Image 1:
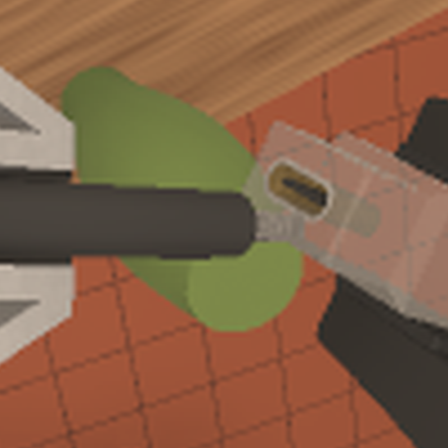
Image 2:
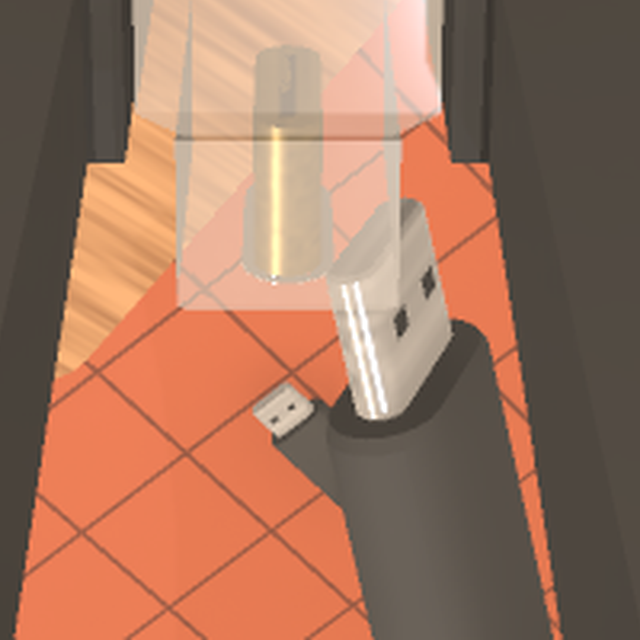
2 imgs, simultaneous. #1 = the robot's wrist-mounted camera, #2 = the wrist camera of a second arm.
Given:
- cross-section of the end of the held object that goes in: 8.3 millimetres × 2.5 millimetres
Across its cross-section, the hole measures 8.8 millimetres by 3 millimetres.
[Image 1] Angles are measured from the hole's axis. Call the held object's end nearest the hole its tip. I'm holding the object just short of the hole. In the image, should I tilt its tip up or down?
Down

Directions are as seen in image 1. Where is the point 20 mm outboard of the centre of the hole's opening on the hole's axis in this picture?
[124, 123]

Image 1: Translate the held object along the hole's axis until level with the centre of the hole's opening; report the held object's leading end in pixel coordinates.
[279, 229]

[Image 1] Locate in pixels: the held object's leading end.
[276, 227]

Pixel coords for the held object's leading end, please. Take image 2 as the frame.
[374, 235]

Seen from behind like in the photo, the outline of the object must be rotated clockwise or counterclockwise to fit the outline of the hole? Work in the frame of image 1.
clockwise

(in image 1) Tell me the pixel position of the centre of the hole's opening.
[297, 189]

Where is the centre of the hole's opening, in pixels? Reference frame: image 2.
[288, 227]

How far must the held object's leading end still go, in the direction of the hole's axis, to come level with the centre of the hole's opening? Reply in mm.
0.4 mm

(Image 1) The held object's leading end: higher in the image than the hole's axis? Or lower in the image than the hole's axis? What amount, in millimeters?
Lower, 3.9 mm

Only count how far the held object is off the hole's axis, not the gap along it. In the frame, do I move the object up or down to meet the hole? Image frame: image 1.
up

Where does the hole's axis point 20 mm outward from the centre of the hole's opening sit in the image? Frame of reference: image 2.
[288, 607]

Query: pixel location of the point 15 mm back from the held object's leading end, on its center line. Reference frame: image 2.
[441, 532]

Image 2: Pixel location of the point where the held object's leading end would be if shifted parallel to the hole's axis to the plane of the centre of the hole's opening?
[374, 227]

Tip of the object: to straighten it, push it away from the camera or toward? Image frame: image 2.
Toward
